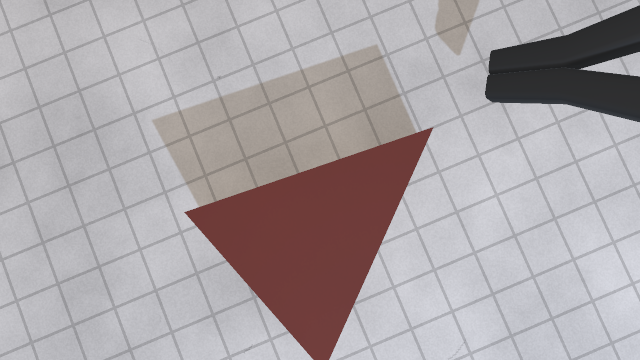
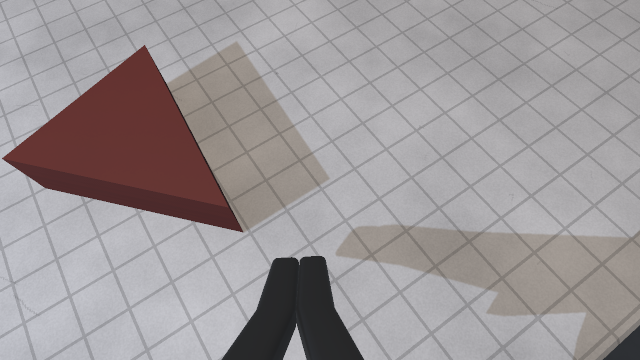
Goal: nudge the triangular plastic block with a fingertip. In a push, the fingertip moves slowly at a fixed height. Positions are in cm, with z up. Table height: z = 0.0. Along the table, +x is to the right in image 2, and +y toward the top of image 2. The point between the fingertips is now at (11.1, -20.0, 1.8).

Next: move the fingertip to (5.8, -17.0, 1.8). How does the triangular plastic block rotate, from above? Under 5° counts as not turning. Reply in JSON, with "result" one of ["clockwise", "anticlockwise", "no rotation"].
{"result": "anticlockwise"}

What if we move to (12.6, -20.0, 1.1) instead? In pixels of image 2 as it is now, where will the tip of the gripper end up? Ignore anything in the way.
(341, 273)
